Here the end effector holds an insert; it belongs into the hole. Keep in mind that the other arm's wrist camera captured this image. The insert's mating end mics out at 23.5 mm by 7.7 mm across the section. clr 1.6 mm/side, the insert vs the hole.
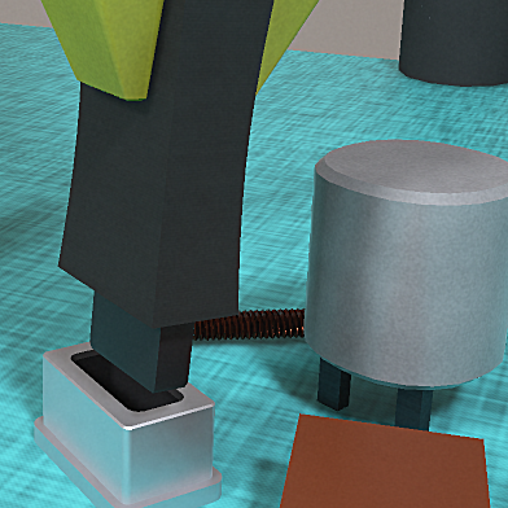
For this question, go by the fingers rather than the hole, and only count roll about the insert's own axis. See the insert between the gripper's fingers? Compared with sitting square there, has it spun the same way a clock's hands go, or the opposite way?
It has spun the opposite way to a clock's hands, by 2°.

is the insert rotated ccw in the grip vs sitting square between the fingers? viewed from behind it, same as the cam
yes

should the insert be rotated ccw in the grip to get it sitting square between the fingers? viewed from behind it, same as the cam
no

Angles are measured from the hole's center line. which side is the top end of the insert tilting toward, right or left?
right

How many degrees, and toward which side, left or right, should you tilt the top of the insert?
4 degrees, left

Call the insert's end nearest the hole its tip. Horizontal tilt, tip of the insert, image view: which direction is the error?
Left

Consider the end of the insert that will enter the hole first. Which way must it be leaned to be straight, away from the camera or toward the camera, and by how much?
Away from the camera, 3°

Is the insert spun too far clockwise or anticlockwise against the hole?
anticlockwise

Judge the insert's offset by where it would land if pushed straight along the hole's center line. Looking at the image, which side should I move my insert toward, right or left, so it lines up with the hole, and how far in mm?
Left, 2.3 mm

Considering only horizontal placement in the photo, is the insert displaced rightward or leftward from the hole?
It's displaced rightward.

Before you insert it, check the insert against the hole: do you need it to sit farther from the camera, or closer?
Farther

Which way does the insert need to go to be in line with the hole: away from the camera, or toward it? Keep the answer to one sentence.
It needs to go away from the camera.

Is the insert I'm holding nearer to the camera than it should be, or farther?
It's nearer than it should be.
